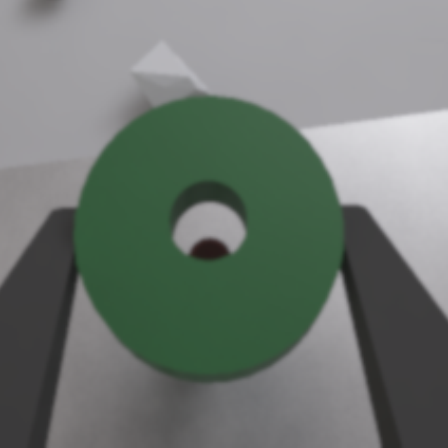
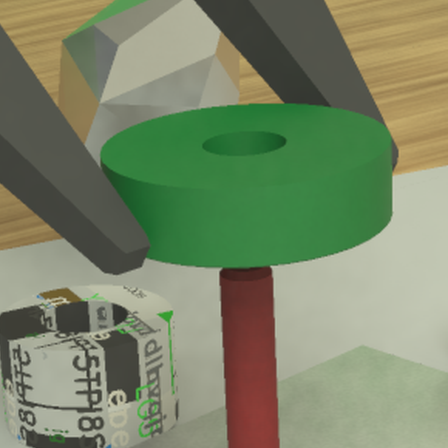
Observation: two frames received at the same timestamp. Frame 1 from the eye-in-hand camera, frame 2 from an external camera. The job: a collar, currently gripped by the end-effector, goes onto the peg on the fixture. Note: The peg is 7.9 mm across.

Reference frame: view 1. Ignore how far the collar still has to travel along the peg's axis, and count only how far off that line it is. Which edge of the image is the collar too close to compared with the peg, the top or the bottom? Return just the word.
top

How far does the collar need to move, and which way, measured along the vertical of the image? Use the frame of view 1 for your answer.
1.3 mm toward the bottom
